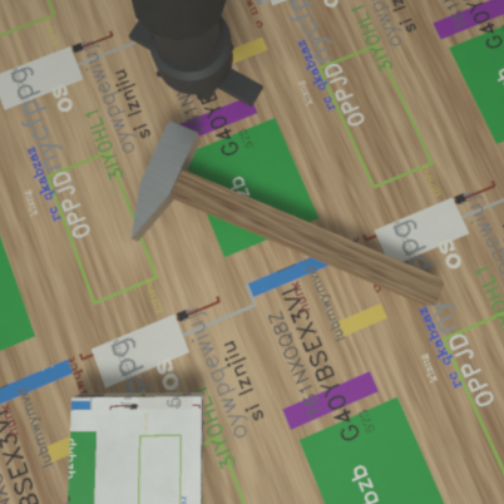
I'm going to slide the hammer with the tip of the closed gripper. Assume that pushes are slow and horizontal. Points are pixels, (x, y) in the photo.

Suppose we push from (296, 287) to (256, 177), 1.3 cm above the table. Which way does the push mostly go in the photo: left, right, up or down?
up

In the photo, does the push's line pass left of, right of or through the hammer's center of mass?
Right of it

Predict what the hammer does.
It slides, and turns counterclockwise by about 35° (seen from above).
